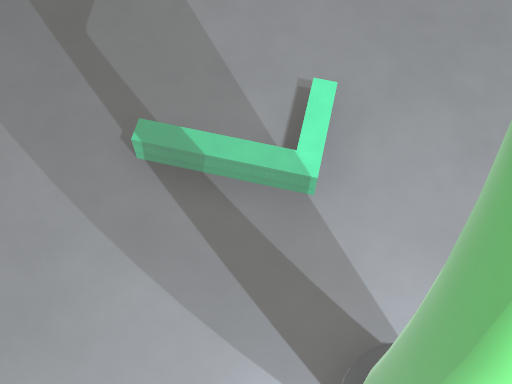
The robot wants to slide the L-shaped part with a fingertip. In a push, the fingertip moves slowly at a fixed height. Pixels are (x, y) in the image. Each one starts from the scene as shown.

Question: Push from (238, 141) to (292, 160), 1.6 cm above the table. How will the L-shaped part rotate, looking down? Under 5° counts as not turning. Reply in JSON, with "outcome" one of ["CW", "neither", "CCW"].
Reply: {"outcome": "neither"}

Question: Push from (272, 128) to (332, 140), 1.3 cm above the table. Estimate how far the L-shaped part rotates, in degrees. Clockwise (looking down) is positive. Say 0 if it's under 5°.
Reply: 8

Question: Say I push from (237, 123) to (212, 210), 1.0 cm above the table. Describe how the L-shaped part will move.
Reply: It slides, and turns counterclockwise by about 25° (seen from above).

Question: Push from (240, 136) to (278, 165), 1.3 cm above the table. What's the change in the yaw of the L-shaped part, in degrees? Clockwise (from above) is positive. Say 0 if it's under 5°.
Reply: 0

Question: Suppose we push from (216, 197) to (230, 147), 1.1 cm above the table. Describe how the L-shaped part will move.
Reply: It slides, and turns clockwise by about 10° (seen from above).

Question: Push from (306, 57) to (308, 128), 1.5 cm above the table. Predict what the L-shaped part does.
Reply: It slides, and turns clockwise by about 20° (seen from above).

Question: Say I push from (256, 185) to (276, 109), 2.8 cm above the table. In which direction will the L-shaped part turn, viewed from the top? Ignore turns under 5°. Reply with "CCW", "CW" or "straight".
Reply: CCW

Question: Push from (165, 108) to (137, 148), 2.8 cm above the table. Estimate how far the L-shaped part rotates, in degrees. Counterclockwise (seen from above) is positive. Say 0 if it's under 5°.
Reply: 13

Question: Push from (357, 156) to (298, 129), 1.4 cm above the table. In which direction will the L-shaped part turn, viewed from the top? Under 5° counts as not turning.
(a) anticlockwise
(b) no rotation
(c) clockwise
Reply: a

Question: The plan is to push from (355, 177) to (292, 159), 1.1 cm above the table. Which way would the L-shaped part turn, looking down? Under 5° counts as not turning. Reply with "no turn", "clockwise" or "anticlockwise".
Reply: no turn
